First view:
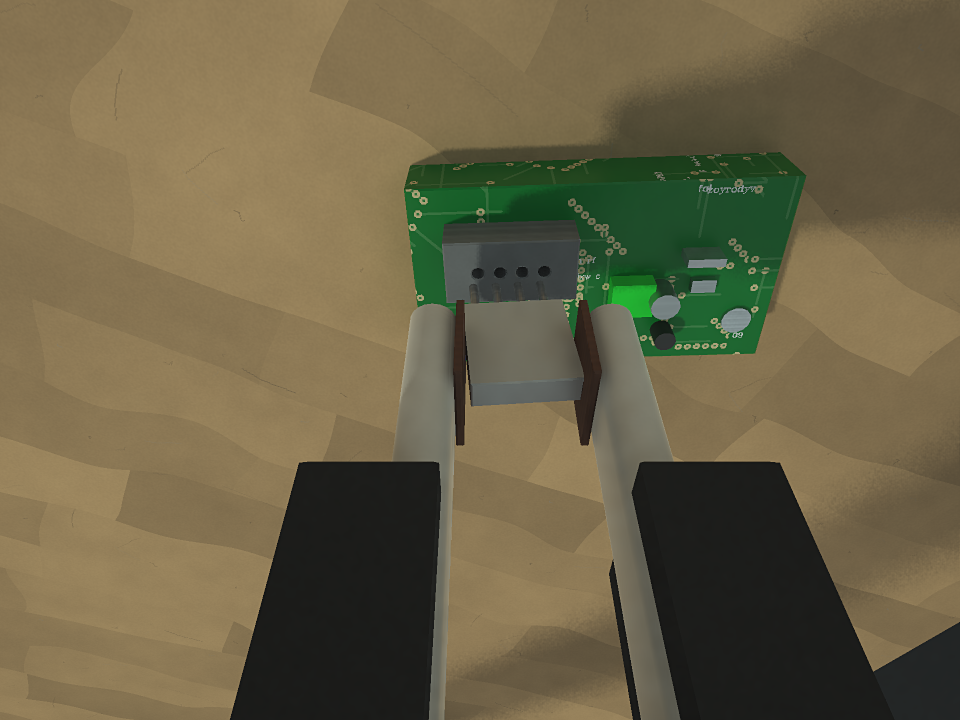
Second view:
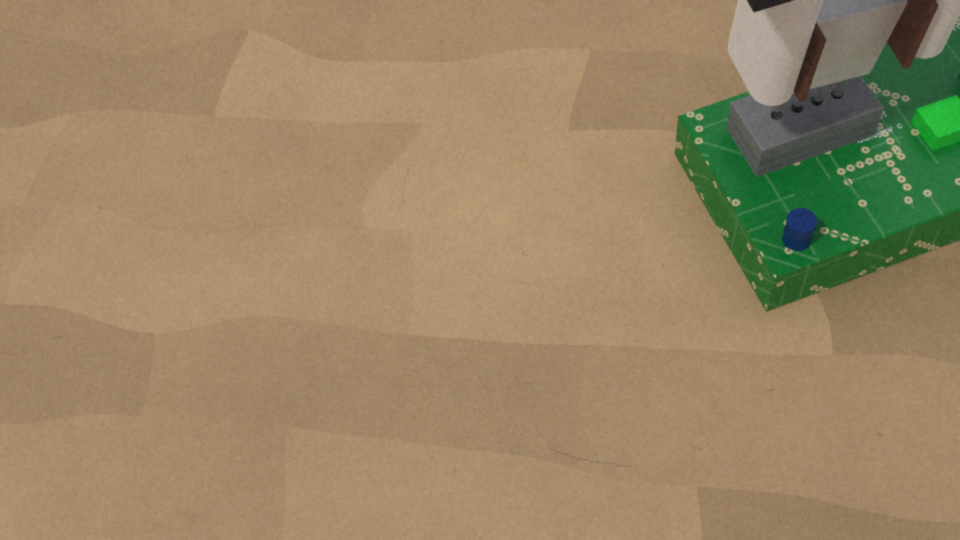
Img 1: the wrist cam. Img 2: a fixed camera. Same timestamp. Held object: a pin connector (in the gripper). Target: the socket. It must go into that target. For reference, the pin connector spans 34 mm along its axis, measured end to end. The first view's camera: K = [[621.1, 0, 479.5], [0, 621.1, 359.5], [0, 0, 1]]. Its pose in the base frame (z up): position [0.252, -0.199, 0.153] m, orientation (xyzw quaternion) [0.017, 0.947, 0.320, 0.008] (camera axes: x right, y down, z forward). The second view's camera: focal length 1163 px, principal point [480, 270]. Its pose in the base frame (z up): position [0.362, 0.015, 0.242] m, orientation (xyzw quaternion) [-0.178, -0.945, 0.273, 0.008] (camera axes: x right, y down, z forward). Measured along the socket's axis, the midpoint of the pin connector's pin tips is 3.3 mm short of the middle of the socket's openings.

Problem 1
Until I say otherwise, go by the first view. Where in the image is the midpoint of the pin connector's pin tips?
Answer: [506, 285]

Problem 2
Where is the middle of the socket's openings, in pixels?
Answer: [511, 273]

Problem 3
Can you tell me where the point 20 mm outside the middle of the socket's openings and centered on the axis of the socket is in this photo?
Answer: [514, 321]

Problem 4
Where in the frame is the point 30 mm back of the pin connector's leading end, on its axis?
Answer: [524, 378]

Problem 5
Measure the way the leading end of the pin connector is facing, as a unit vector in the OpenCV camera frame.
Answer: [-0.08, -0.68, 0.73]

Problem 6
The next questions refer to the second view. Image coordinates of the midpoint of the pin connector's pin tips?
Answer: [807, 100]

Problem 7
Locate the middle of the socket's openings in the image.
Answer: [807, 103]

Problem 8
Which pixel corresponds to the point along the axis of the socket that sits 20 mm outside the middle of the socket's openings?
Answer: [821, 44]

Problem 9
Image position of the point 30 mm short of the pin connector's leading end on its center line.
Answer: [848, 14]

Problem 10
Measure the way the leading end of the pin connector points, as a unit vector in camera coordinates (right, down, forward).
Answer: [-0.03, 0.46, 0.89]

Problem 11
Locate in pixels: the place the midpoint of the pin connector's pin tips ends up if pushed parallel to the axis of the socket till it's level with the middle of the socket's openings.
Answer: [805, 109]

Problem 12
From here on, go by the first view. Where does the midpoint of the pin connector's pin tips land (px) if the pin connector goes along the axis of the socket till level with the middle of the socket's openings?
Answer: [506, 278]

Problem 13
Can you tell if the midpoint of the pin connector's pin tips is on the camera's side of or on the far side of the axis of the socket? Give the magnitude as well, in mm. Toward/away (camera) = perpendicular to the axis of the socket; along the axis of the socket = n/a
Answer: Far side, 1.3 mm

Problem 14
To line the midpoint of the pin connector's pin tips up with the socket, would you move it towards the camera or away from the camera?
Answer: Towards

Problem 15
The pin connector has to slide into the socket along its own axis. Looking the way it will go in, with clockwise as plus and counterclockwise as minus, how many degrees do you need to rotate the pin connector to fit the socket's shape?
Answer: -2.1°

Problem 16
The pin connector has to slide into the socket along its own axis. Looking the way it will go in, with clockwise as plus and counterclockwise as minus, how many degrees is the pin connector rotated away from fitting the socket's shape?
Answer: +2.1°

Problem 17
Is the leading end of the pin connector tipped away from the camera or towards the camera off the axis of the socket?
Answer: Towards

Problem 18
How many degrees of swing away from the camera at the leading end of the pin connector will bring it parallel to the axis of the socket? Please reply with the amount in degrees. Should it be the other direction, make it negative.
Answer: +6.0

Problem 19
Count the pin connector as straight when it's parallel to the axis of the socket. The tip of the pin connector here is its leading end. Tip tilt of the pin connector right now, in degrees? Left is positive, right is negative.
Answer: +4.5°

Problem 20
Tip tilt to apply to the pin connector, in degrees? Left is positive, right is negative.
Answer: -4.5°
